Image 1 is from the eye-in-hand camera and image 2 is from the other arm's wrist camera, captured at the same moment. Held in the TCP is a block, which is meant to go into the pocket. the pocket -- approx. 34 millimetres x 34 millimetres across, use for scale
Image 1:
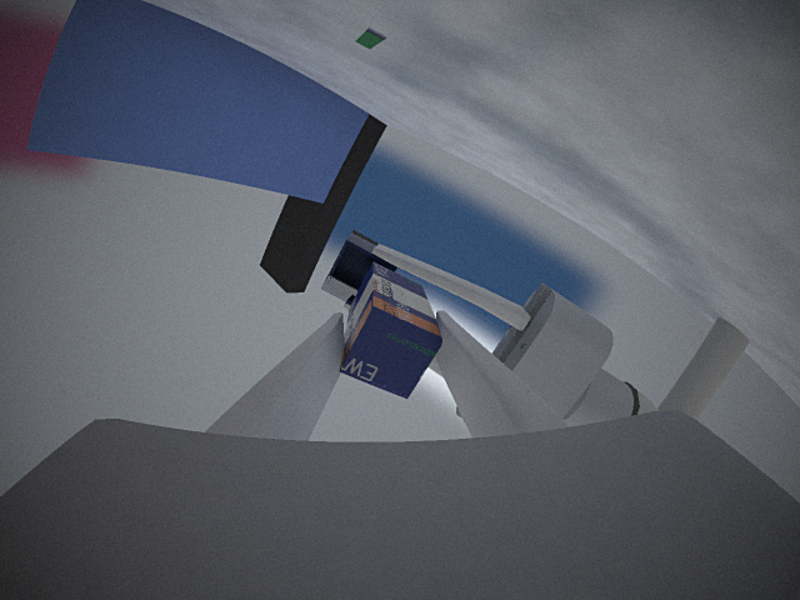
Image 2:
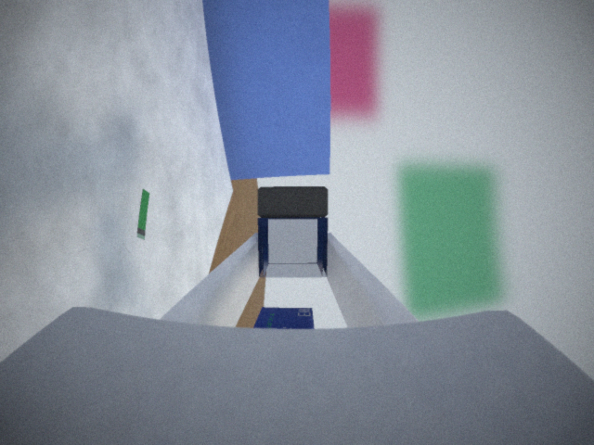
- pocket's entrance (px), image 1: [358, 278]
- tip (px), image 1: [385, 297]
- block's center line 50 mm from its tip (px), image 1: [388, 331]
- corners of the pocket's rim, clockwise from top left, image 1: [348, 244], [392, 269], [368, 310], [325, 287]
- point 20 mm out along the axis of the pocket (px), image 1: [356, 287]
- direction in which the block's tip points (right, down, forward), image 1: [-0.07, -0.34, 0.94]
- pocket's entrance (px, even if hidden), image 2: [293, 269]
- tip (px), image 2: [285, 317]
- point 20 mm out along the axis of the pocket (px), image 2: [293, 298]
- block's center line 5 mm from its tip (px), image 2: [285, 324]
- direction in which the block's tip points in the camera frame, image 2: [0.01, -1.00, -0.03]
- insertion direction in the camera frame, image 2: [0.00, -1.00, -0.07]
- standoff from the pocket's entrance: 25.0 mm
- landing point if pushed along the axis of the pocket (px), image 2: [284, 277]
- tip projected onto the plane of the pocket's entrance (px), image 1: [385, 285]

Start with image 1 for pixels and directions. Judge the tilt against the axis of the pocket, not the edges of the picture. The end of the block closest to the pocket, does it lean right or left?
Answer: It leans left.

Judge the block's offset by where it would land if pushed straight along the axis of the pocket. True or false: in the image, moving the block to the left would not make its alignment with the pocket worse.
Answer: True

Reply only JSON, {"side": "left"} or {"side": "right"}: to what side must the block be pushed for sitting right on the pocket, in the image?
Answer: {"side": "left"}

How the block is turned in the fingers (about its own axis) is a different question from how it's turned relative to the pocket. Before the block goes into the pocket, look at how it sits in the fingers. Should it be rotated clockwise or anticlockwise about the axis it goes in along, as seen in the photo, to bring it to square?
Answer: It should be rotated anticlockwise.

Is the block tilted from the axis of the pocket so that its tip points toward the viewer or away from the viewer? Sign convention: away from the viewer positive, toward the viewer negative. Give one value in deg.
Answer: 0

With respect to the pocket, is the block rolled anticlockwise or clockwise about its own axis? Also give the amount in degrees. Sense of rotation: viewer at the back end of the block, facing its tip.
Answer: anticlockwise, 2 degrees

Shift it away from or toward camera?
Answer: Toward
